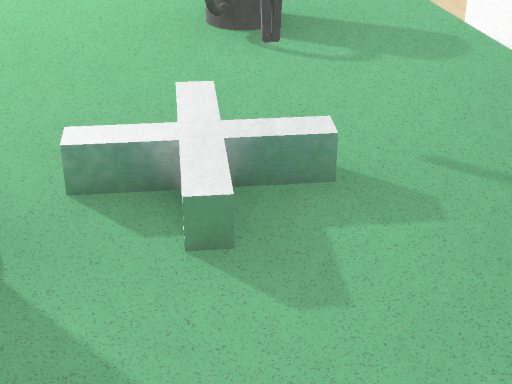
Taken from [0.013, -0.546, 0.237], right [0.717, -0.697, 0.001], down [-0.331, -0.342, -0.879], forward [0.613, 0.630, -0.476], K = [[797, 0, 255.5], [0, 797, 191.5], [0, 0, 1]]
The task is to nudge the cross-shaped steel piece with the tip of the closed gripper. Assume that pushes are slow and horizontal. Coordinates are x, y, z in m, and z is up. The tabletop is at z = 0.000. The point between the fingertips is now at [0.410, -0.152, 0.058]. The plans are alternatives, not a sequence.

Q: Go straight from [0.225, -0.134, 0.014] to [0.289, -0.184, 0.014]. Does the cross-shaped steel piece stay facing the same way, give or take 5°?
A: Yes.

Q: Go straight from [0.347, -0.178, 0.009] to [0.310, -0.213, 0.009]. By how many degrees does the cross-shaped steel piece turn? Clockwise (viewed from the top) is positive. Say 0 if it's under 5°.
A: 10

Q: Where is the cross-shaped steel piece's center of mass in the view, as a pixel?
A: [201, 154]

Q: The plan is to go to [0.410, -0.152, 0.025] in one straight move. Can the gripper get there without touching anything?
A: Yes.

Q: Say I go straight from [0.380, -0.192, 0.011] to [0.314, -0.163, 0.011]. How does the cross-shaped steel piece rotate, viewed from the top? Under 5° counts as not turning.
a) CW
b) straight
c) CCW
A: c

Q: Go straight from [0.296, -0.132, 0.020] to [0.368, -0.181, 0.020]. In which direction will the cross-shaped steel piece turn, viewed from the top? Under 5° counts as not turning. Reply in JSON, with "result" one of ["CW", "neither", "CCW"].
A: {"result": "CW"}

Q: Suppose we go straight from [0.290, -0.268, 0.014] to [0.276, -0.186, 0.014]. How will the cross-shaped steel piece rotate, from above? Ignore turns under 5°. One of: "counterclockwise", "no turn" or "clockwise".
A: clockwise

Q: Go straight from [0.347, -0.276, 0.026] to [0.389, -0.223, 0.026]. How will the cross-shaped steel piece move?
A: It slides, and turns counterclockwise by about 25° (seen from above).

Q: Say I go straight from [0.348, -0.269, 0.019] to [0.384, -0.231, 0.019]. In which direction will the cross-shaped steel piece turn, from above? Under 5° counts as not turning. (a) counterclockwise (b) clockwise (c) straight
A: a

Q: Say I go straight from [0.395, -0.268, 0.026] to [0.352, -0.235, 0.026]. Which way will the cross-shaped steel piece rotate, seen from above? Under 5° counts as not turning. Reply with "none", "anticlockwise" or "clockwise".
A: none
